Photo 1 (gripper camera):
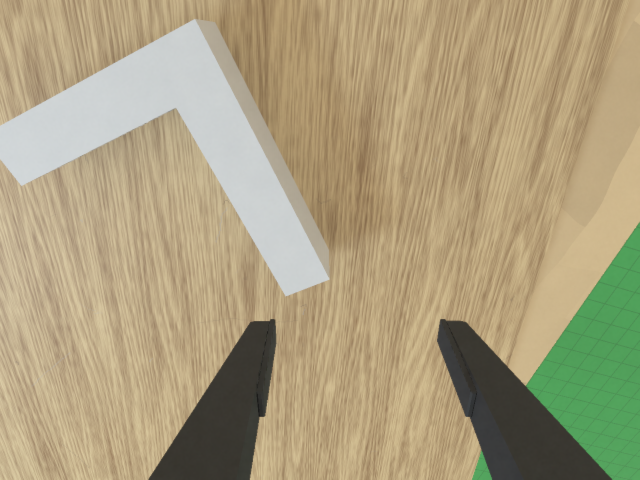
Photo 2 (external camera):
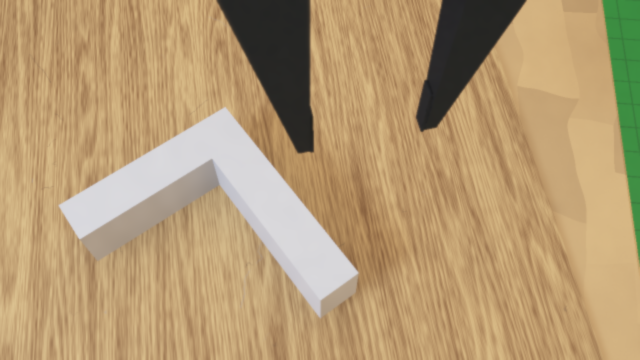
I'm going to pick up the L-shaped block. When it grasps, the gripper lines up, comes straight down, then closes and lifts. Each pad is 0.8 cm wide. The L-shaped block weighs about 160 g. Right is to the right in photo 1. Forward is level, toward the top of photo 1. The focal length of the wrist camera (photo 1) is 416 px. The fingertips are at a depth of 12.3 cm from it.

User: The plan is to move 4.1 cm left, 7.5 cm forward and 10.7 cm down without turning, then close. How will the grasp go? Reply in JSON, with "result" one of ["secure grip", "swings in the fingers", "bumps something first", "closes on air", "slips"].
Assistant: {"result": "bumps something first"}
